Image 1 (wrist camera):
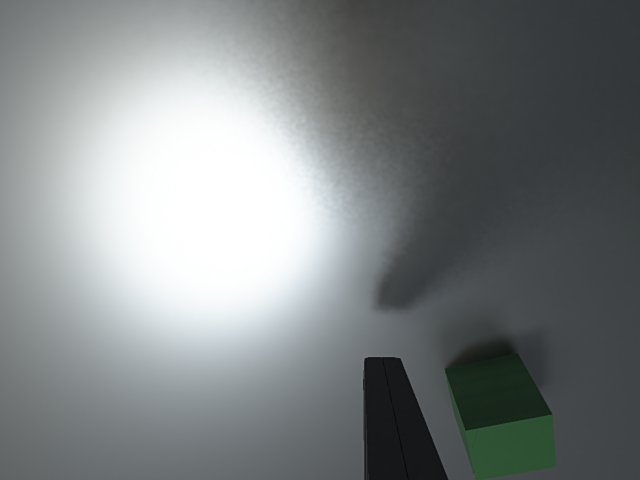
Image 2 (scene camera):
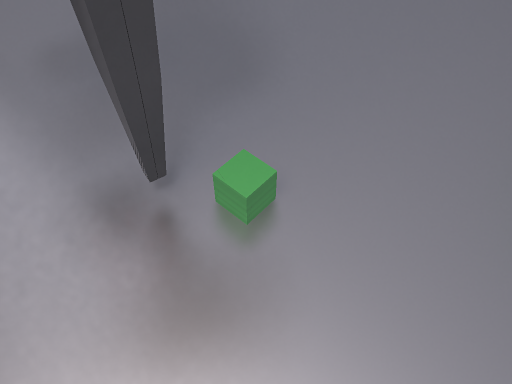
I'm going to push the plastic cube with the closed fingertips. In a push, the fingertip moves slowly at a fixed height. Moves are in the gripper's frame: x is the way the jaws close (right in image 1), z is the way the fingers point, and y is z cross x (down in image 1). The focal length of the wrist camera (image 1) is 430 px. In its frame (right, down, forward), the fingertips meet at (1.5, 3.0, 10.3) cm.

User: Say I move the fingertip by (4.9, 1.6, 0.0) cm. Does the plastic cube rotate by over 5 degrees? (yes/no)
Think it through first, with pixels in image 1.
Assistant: The push goes from (380, 364) to (568, 409).
In image 1, it goes mostly right.
The center of mass is at (497, 415). Projected to the push's height, it's at (504, 431).
The push's line passes above the center of mass.
Pushing right, above the center of mass, turns it clockwise.
Answer: yes
